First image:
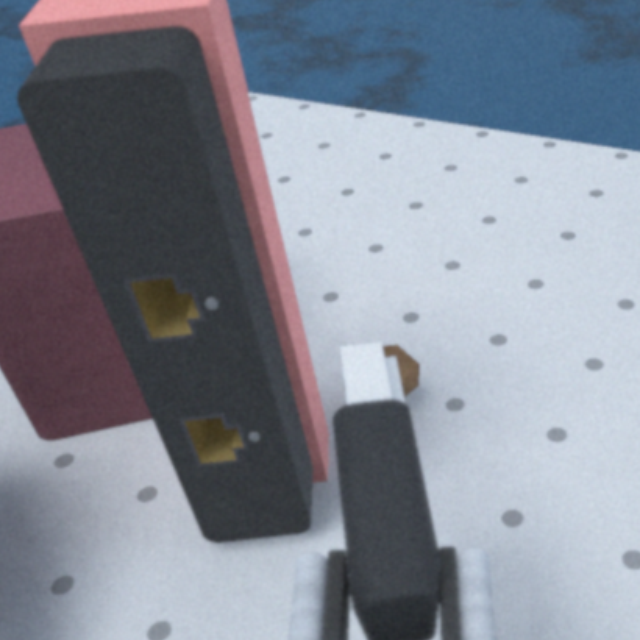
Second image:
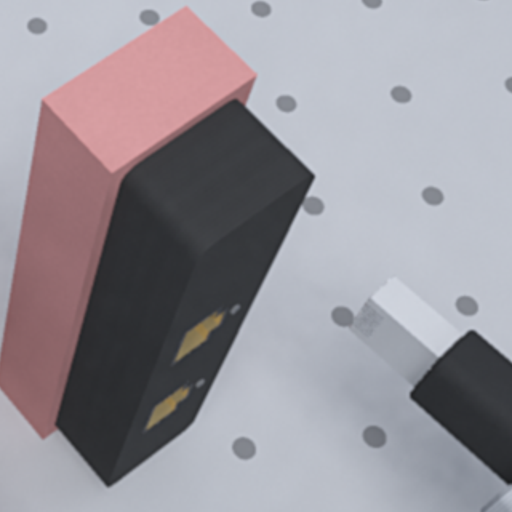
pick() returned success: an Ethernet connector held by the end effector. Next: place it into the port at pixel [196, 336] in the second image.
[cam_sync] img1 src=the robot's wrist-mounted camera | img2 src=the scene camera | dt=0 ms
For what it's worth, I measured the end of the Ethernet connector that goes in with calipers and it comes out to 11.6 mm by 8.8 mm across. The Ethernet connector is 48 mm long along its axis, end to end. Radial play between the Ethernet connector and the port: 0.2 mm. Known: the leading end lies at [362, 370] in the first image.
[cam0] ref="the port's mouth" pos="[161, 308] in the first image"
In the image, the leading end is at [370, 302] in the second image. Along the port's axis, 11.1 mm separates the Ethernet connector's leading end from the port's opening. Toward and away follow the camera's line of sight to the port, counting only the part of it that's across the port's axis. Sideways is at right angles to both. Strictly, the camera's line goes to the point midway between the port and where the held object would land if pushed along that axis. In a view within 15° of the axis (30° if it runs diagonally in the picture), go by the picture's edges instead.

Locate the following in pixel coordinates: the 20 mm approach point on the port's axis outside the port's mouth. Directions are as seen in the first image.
[139, 389]
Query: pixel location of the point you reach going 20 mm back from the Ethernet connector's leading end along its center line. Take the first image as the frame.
[376, 458]
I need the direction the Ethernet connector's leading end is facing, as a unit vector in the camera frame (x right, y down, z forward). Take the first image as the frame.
[-0.17, -0.64, 0.75]
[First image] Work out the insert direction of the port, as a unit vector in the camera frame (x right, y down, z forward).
[-0.08, -0.65, 0.75]
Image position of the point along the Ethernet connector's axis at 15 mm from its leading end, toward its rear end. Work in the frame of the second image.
[438, 362]
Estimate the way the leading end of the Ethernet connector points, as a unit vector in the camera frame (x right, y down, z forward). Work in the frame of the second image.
[-0.66, -0.65, 0.36]
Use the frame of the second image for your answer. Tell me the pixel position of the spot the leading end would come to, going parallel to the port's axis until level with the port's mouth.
[324, 256]
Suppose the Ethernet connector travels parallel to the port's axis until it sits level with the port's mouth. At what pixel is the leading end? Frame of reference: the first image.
[362, 328]
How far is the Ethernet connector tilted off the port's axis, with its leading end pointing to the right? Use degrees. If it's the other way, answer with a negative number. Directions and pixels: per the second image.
-4
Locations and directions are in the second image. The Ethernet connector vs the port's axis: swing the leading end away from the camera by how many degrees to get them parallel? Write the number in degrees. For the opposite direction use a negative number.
3
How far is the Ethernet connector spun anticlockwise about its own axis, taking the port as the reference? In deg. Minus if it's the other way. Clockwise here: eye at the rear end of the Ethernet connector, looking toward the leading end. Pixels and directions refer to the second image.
-5
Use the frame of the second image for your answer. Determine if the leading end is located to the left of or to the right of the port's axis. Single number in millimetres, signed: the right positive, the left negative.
25.1
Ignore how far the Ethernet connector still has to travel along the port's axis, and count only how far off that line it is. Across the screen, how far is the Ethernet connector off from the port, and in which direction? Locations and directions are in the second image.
25.1 mm to the right
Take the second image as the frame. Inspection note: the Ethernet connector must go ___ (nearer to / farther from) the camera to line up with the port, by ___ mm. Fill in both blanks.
Nearer to, 22.9 mm
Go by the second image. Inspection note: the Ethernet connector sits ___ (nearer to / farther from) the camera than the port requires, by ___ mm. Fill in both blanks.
Farther from, 22.9 mm
